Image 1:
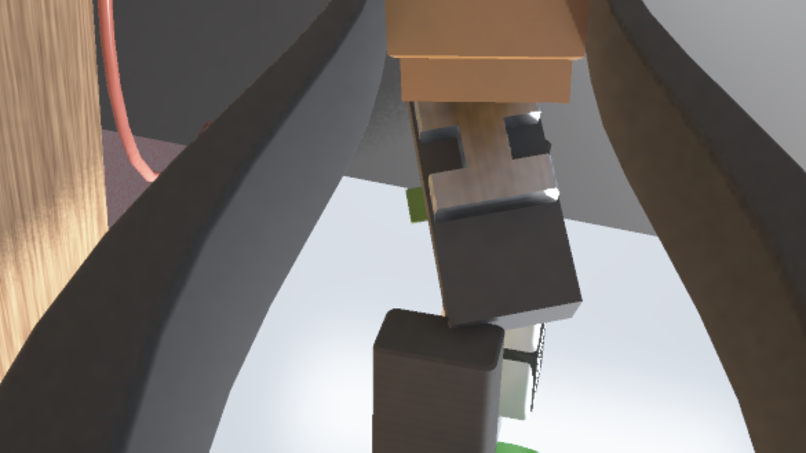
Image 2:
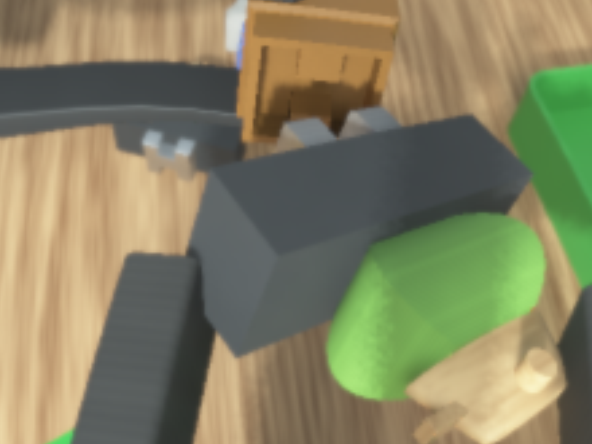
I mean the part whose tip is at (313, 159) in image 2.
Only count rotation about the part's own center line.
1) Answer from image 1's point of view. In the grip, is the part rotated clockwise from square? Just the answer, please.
No
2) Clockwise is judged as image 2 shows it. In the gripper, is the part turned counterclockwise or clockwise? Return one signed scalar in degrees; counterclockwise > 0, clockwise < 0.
-26
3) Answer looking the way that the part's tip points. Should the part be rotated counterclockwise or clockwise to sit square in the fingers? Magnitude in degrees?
26° counterclockwise
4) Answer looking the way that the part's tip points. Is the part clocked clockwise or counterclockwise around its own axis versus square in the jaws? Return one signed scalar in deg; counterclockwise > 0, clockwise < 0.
-26
